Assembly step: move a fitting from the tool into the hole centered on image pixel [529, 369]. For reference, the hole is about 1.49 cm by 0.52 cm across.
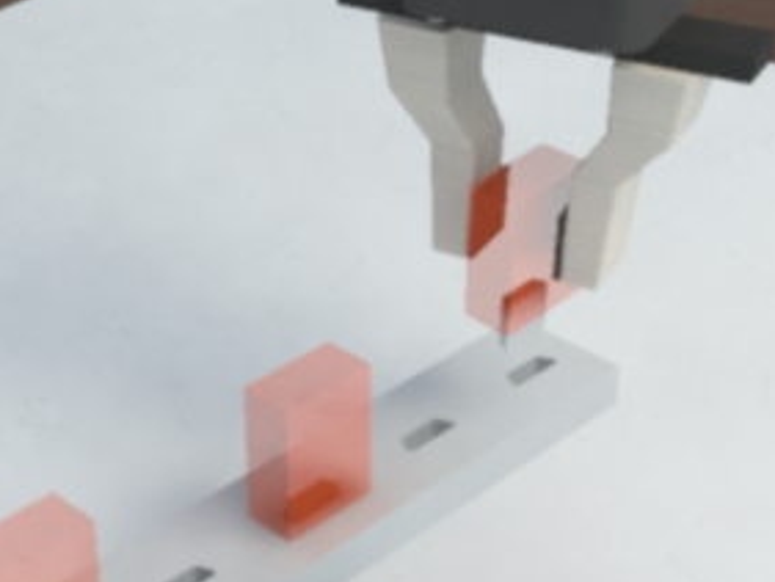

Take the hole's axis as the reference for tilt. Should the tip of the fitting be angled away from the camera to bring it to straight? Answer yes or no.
no
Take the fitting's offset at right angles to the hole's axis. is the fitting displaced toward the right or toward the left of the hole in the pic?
toward the left
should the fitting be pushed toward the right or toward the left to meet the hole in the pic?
toward the right
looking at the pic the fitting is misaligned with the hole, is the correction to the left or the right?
to the right
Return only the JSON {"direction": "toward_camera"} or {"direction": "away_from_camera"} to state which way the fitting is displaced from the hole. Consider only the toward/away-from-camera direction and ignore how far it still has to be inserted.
{"direction": "toward_camera"}
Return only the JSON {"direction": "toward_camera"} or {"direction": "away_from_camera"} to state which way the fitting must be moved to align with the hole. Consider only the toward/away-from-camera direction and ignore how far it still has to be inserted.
{"direction": "away_from_camera"}
